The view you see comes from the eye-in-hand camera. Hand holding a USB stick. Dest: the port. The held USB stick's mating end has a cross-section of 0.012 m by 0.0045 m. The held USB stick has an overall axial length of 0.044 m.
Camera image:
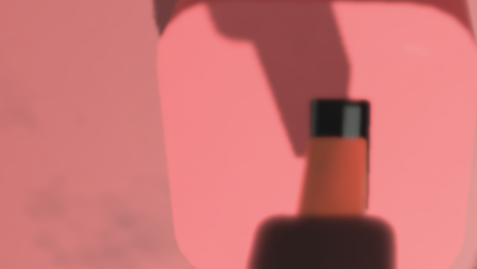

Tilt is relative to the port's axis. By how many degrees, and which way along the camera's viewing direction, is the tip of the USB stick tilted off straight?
9.7° away from the camera
